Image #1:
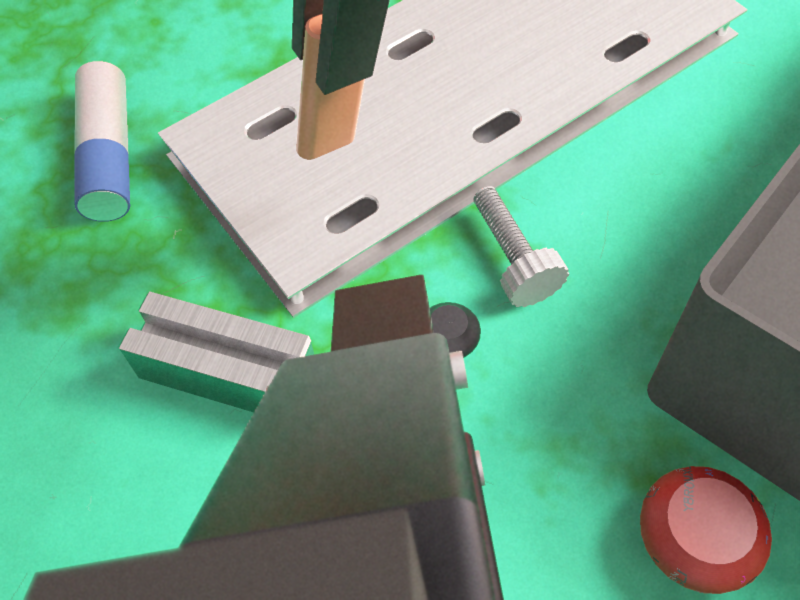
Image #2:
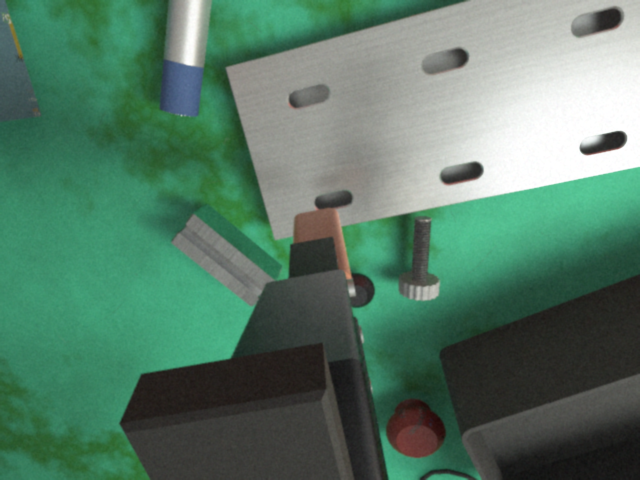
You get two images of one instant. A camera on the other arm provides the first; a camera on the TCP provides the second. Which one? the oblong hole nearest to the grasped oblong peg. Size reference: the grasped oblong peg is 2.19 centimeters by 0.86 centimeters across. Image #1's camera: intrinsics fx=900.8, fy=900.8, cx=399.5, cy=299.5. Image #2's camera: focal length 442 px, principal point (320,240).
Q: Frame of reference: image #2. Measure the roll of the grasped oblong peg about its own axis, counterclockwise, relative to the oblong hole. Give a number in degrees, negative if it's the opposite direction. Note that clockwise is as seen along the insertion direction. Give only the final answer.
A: -4

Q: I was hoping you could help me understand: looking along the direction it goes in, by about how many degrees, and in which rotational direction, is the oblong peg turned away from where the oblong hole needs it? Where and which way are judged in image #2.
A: 4° clockwise

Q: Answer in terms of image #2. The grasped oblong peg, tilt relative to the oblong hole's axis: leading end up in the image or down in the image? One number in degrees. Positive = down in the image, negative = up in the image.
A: -8

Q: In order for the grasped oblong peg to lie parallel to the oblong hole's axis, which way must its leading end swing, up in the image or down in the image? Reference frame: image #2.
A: down

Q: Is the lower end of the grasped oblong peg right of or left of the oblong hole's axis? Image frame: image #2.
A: left

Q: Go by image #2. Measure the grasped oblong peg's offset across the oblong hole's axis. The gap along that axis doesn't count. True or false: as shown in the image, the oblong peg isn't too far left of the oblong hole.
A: False

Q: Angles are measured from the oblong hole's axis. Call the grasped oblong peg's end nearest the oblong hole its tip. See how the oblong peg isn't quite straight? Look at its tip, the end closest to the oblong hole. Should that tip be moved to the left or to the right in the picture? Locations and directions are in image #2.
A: Right

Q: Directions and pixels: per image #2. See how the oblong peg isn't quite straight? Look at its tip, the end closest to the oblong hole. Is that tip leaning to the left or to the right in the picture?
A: Left

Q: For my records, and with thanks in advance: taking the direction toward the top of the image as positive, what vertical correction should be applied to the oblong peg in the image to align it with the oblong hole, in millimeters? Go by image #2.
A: -2 mm

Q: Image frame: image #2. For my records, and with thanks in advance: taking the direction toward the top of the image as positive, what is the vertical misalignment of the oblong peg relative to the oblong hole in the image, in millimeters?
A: +2 mm
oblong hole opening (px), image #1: (351,213)
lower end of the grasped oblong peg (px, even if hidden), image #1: (325,143)
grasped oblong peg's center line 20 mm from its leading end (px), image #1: (330,106)
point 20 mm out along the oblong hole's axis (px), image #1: (347,181)
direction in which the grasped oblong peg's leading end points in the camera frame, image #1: [-0.15, 0.44, 0.89]
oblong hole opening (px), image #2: (333,200)
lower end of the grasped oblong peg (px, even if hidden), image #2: (315,218)
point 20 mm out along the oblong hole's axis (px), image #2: (330,209)
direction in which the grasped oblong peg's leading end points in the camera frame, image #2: [-0.04, -0.45, 0.89]
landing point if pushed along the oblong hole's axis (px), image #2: (323,197)
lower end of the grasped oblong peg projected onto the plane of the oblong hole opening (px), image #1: (337,215)
